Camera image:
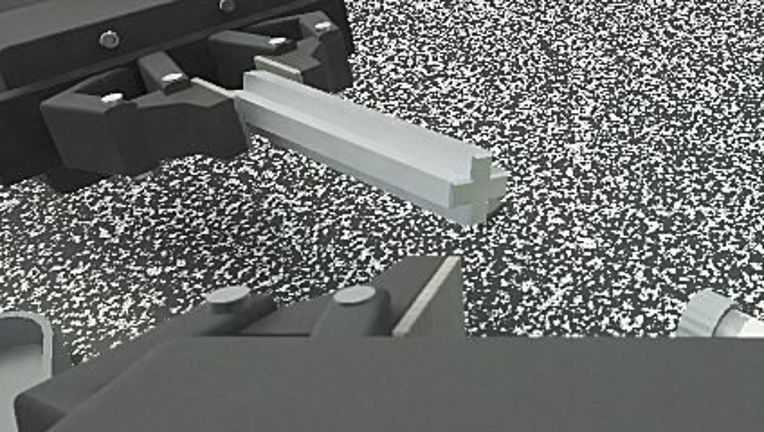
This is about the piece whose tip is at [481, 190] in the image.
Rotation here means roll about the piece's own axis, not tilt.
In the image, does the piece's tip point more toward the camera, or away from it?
Toward
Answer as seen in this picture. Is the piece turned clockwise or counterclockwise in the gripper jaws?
Clockwise
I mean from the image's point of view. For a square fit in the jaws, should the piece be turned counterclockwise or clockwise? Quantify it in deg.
19.0° counterclockwise
